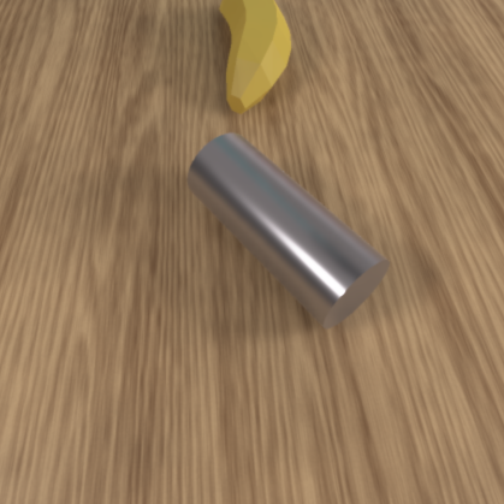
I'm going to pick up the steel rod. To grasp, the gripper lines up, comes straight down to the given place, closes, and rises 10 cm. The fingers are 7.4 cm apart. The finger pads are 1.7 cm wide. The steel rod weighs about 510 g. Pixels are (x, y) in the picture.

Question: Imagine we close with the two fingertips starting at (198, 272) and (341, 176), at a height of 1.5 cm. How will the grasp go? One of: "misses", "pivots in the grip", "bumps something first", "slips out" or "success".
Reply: success
